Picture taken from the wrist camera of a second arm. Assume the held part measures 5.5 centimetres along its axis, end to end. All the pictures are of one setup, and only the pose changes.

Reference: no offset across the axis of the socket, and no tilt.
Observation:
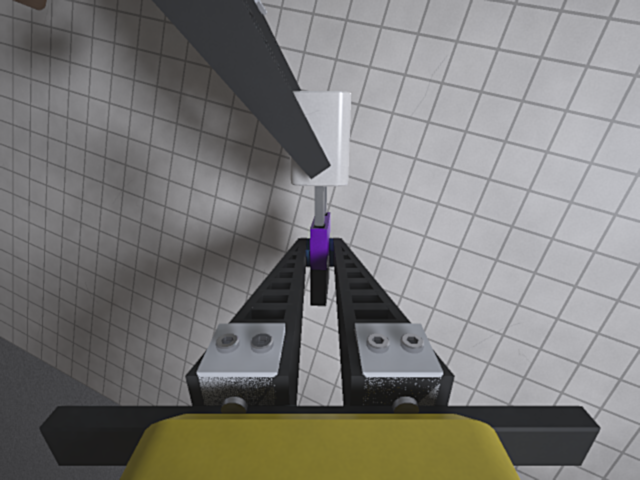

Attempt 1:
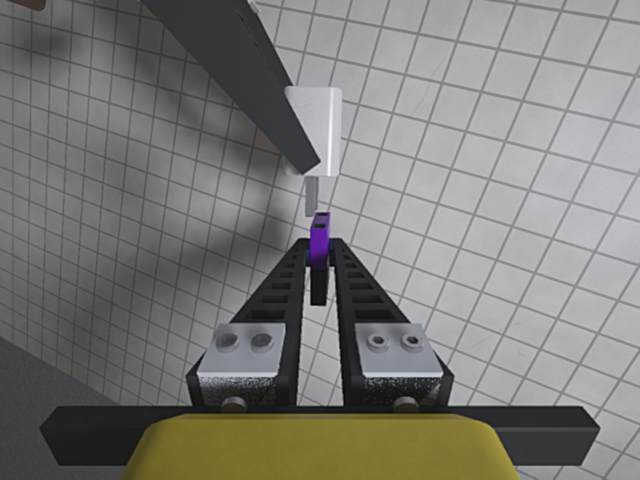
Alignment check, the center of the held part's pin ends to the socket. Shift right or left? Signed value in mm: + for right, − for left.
5
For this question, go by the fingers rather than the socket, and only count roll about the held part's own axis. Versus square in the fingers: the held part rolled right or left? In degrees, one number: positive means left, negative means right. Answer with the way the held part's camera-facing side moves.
0.1
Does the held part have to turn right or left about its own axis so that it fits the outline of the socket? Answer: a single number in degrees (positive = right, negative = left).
0.0
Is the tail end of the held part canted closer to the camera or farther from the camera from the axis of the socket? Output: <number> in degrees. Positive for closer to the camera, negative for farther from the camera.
-4.9
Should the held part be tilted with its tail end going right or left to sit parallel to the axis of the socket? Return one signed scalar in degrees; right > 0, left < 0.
-1.5

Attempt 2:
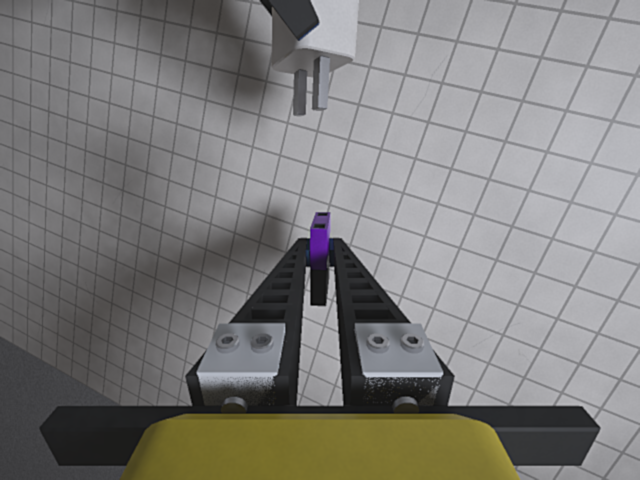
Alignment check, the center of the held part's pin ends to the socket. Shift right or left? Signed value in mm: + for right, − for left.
6
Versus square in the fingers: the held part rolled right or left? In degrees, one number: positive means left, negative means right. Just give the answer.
-29.2
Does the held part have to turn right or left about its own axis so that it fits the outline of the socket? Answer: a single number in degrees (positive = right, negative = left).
-29.3
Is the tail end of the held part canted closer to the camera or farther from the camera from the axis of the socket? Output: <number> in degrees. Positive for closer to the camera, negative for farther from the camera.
-4.6
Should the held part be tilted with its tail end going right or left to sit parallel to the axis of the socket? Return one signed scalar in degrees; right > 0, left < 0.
-2.5

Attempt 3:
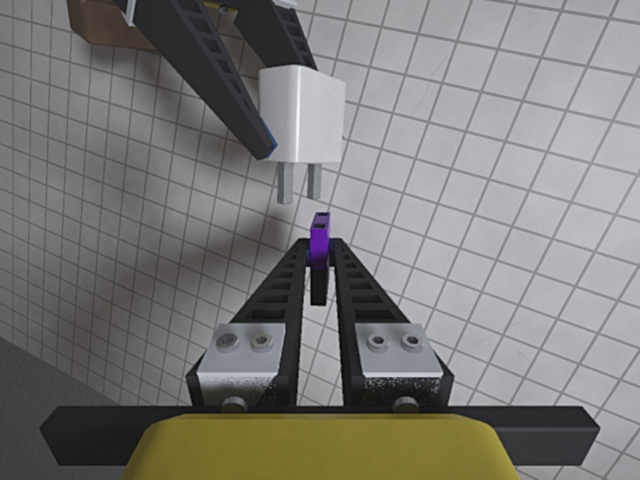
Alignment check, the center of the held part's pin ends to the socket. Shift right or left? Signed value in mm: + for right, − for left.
10
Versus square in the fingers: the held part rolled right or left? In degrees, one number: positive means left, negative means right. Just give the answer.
-3.9
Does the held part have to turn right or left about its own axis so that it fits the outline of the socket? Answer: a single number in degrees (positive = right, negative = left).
31.8
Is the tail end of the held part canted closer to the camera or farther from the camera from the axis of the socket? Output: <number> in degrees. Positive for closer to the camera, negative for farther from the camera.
-2.5
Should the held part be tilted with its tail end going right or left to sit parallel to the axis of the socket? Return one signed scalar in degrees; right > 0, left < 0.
-2.6

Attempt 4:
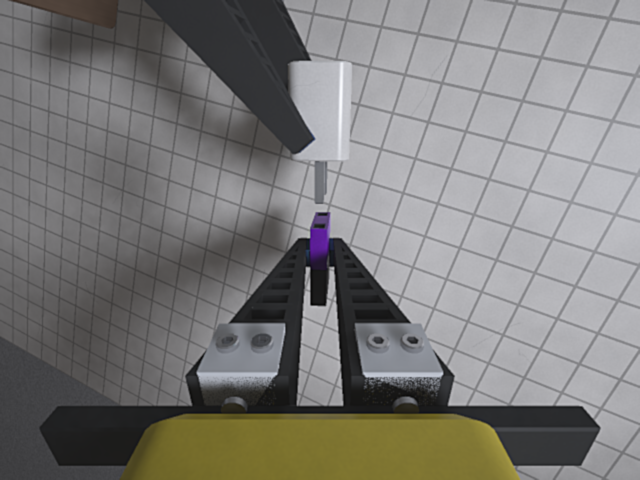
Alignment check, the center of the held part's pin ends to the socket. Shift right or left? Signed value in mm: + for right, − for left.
0
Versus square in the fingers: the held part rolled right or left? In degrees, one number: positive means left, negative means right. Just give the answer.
-16.2
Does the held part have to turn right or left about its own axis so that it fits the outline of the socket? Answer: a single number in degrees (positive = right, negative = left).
0.0
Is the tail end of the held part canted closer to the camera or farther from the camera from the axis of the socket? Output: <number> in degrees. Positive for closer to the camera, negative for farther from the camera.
0.0
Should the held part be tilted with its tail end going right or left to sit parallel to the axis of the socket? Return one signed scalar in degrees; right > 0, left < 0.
0.1
